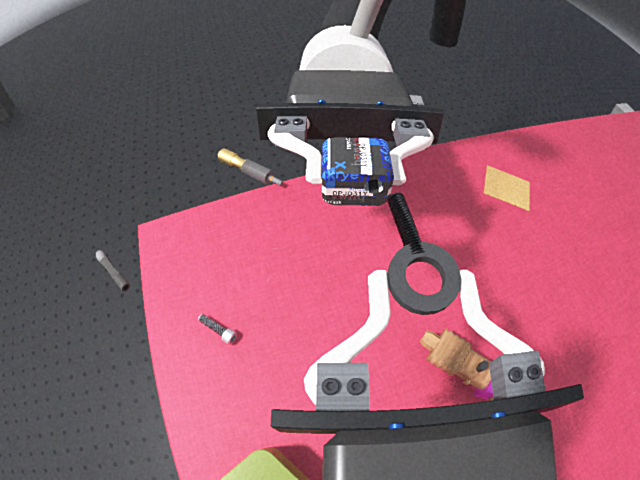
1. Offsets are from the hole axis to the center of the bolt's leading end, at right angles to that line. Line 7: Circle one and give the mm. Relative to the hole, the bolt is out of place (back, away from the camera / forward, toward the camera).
Back, away from the camera, 4 mm

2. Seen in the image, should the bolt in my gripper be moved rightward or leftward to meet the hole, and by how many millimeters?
Leftward, 9 mm

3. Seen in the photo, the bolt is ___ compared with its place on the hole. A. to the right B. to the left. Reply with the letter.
A

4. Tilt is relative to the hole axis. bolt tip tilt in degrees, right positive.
-11

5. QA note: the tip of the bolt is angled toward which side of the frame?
Left

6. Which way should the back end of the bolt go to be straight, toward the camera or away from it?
Toward the camera, by 7°.

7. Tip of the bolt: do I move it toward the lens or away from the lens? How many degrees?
Away from the lens, 7°
